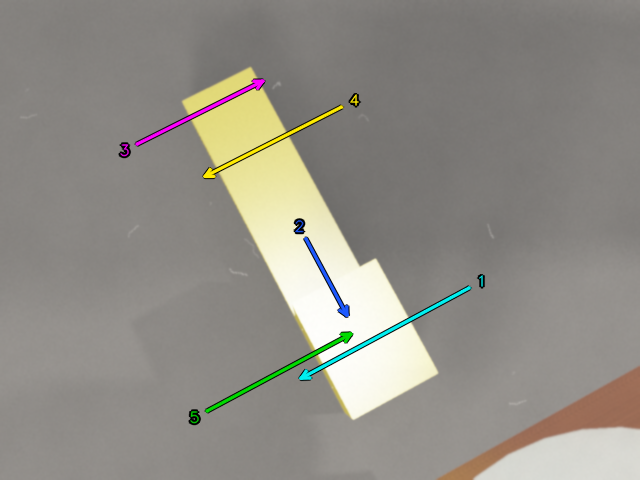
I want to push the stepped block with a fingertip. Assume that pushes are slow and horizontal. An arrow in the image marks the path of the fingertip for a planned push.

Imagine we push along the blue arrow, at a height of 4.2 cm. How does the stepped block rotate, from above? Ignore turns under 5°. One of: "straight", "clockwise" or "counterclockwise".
straight
